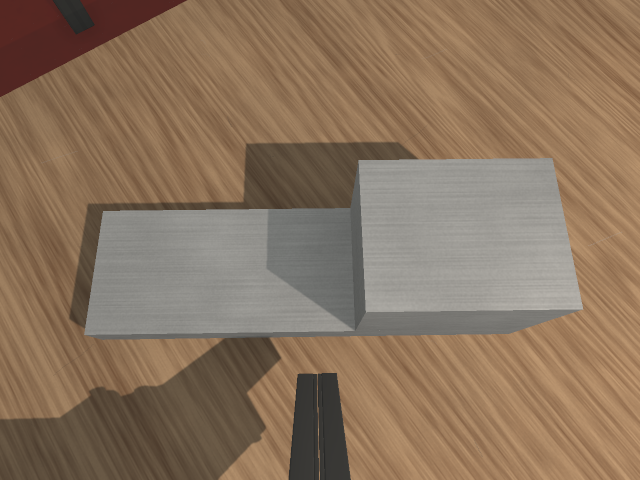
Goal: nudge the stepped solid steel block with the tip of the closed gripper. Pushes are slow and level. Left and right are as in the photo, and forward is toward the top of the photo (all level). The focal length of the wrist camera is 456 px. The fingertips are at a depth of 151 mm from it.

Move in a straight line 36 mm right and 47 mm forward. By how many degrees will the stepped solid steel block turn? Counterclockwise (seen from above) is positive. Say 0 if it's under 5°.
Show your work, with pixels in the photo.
The push goes from (317, 383) to (416, 249).
In the photo, it goes mostly up.
The center of mass is at (371, 262). Projected to the push's height, it's at (374, 256).
The push's line passes right of the center of mass.
Pushing up, right of the center of mass, turns it counterclockwise.
Answer: 16
